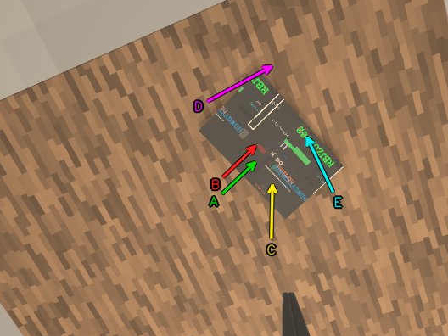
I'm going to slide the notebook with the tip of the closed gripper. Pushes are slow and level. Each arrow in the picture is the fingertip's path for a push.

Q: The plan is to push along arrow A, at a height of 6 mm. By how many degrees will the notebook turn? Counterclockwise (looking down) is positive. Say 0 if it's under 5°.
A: 0
